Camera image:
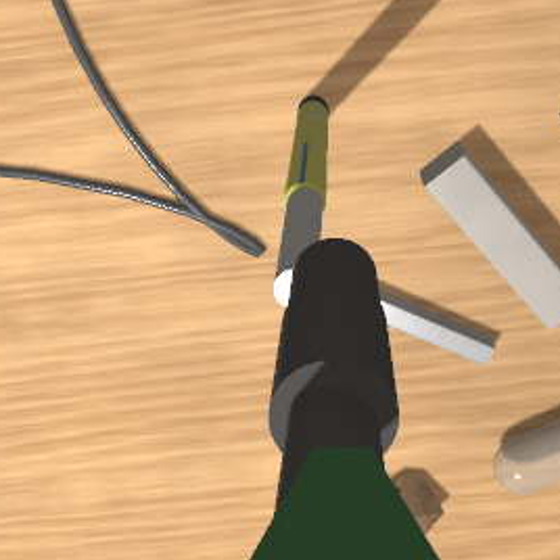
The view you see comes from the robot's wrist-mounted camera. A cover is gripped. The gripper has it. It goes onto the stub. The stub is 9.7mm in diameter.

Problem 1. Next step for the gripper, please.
Tilt the cover's tail end 3° away from the viewer, pivoting on its leading end. Shift the cover 8 mm to the left and 4 mm away from the viewer. Then push it straight on.

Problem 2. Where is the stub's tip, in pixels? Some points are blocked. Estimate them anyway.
[296, 289]

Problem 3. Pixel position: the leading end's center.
[334, 277]

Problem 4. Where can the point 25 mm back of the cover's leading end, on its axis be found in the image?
[334, 329]

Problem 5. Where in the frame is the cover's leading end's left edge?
[292, 275]

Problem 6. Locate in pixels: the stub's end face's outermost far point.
[295, 309]

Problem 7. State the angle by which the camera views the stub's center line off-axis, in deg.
26

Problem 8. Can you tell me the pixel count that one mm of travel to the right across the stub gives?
4.7

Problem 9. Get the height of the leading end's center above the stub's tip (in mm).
2

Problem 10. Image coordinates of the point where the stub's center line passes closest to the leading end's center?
[295, 293]

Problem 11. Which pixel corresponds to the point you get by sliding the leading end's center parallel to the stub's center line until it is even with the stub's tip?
[334, 273]
